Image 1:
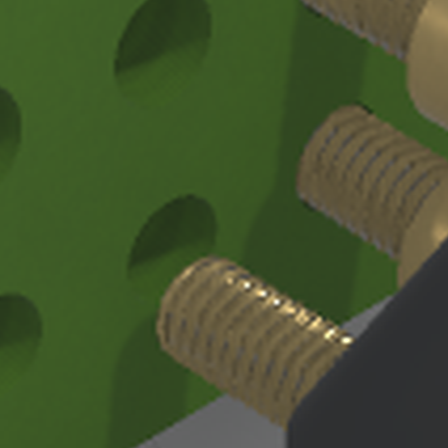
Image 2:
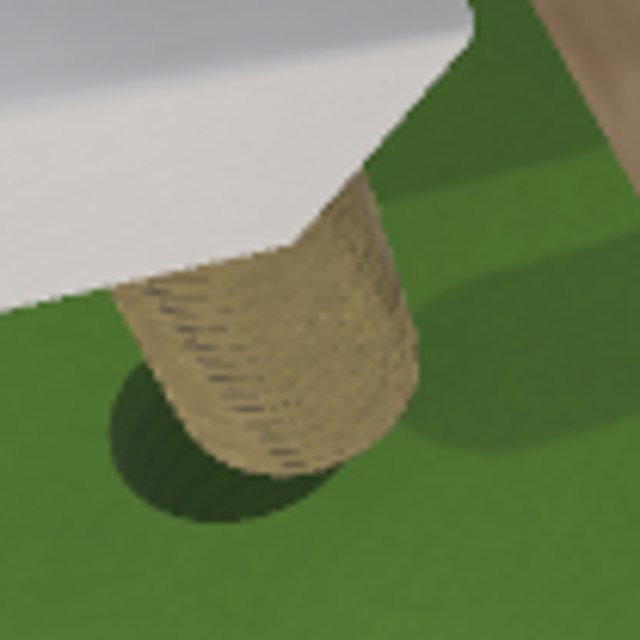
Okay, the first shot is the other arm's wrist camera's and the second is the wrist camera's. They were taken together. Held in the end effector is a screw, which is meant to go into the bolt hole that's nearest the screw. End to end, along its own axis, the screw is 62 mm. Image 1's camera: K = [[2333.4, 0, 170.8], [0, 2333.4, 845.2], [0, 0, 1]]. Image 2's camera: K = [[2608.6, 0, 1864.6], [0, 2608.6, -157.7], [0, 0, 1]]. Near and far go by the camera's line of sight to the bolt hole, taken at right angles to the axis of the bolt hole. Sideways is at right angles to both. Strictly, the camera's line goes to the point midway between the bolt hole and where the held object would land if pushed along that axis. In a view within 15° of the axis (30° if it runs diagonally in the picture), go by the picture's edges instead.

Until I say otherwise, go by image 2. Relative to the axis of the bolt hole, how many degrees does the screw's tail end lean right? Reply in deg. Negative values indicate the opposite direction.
-3
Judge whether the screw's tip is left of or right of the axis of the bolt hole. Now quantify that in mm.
right, 2.8 mm
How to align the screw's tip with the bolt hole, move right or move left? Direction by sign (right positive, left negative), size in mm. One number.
-2.8
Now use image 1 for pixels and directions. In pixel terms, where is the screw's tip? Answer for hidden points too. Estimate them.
(195, 305)
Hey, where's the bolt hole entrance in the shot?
(172, 250)
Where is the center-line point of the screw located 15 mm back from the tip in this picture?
(312, 379)
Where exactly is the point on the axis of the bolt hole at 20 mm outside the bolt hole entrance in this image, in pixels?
(325, 356)
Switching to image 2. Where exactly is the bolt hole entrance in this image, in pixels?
(240, 414)
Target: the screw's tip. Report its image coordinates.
(303, 377)
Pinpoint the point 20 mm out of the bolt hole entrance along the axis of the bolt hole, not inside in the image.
(180, 239)
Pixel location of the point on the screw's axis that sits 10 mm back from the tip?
(266, 292)
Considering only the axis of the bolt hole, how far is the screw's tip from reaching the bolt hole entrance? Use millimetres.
4.7 mm
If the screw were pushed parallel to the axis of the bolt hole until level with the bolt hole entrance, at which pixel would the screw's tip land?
(313, 414)
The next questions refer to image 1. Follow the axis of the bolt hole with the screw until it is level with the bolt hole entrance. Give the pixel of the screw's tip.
(160, 281)
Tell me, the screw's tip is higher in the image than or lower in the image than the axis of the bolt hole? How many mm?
lower, 2.8 mm
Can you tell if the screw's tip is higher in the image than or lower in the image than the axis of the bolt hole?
lower
